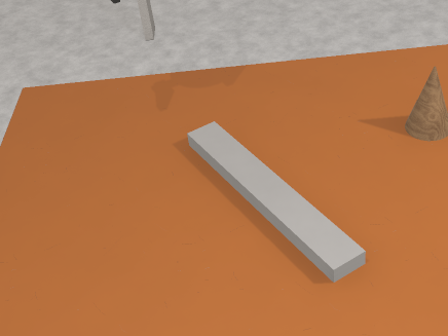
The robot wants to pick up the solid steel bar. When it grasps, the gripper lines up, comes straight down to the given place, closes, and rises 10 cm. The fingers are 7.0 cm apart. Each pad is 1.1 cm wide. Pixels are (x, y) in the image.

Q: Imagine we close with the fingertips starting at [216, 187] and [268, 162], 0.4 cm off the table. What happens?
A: It swings in the fingers, since they grip too far from its center of mass.
